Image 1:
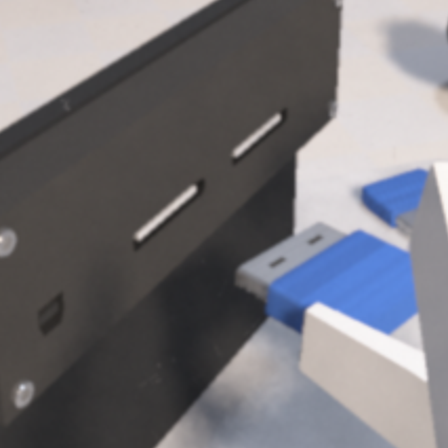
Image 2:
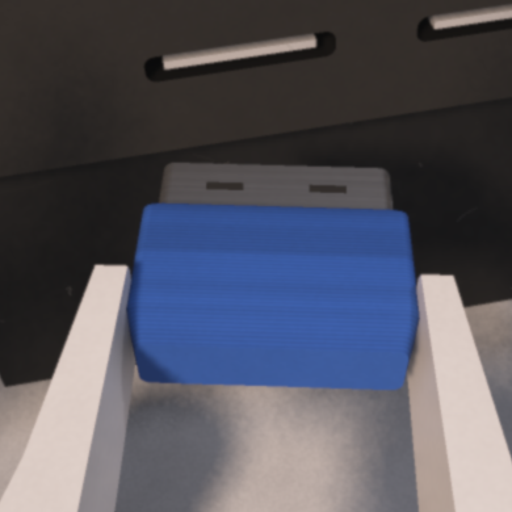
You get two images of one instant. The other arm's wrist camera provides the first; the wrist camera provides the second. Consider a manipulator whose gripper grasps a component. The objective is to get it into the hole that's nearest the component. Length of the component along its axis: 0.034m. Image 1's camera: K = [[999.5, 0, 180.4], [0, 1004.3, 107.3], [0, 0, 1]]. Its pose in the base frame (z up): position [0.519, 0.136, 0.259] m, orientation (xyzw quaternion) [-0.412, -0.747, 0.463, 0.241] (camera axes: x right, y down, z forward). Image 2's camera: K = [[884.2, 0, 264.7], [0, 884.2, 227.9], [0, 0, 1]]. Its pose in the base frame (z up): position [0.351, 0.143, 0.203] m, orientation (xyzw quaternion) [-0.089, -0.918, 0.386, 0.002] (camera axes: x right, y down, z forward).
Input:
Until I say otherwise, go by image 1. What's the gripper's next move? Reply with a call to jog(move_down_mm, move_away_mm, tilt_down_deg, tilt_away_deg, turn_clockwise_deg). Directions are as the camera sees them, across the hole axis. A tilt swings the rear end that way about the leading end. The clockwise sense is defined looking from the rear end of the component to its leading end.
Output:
jog(-0.2, -1.0, -8, 8, -4)
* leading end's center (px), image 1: (279, 251)
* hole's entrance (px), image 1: (170, 213)
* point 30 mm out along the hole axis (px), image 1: (273, 248)
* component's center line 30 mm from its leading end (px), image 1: (383, 305)
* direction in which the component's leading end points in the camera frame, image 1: [-0.72, -0.32, 0.62]
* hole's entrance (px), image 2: (241, 56)
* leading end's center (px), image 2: (276, 176)
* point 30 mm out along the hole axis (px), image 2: (270, 167)
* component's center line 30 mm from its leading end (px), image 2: (271, 339)
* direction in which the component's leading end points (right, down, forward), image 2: [0.03, -0.72, 0.69]
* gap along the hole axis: 31 mm
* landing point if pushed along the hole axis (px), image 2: (245, 60)
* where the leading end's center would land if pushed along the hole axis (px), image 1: (172, 214)
